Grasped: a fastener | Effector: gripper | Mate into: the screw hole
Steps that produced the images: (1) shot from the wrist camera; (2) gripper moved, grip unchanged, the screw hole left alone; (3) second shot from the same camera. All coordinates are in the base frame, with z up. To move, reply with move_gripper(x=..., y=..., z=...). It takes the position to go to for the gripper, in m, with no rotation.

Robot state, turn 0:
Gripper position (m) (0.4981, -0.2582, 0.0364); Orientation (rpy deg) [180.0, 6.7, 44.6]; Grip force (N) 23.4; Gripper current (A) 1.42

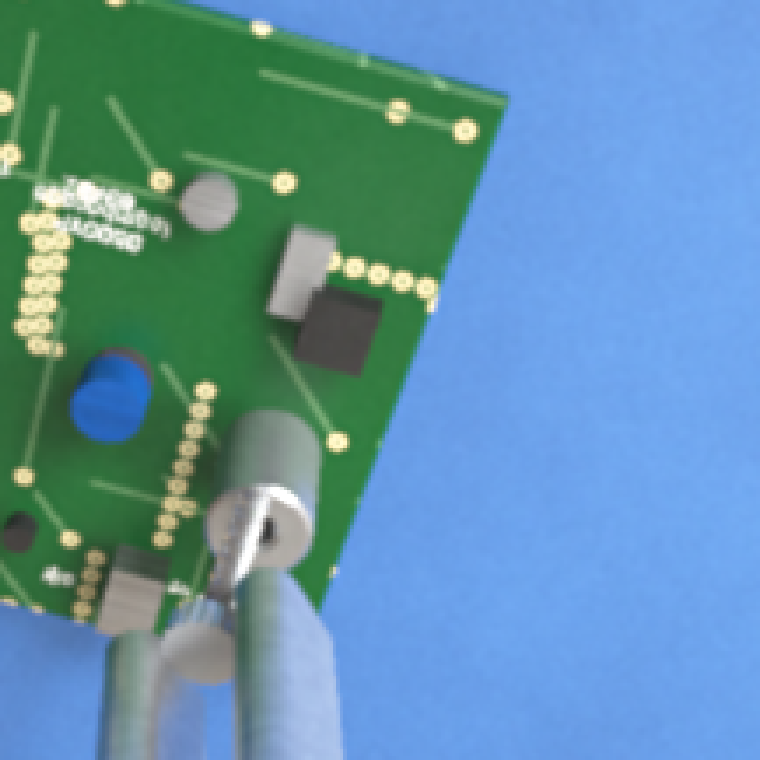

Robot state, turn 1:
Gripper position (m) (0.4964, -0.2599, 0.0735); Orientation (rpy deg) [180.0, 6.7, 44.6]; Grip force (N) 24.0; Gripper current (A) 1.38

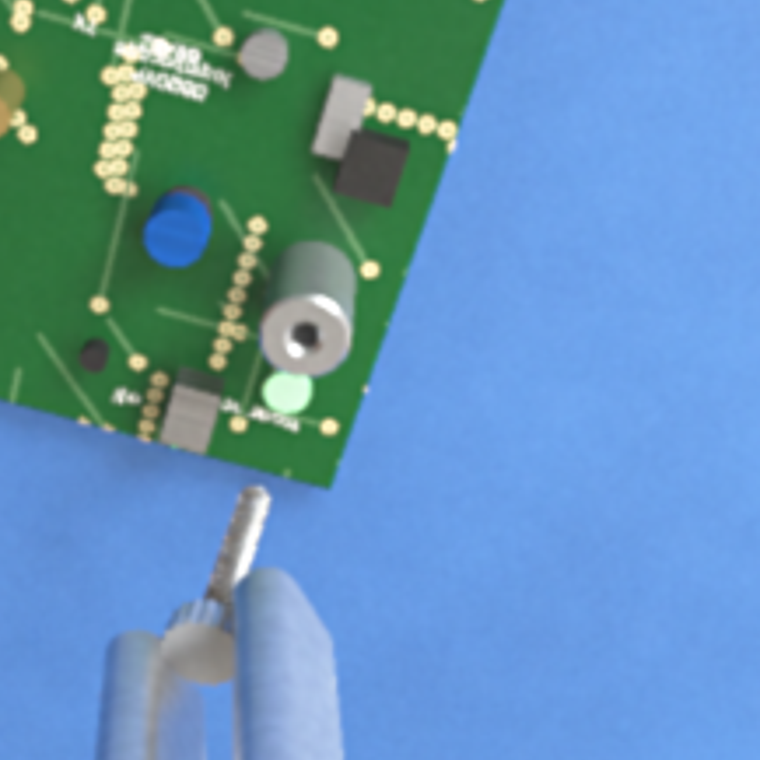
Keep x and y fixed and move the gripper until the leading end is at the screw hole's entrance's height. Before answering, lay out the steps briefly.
Now at (0.4964, -0.2599, 0.0735)
Move by (0.0000, 0.0000, -0.0374)
x: 0.4964 + 0.0000 = 0.4964
y: -0.2599 + 0.0000 = -0.2599
z: 0.0735 - 0.0374 = 0.0361
So: move_gripper(x=0.4964, y=-0.2599, z=0.0361)
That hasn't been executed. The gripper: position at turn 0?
(0.4981, -0.2582, 0.0364)
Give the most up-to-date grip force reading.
24.0 N
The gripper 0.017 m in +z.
move_gripper(x=0.4964, y=-0.2599, z=0.0905)
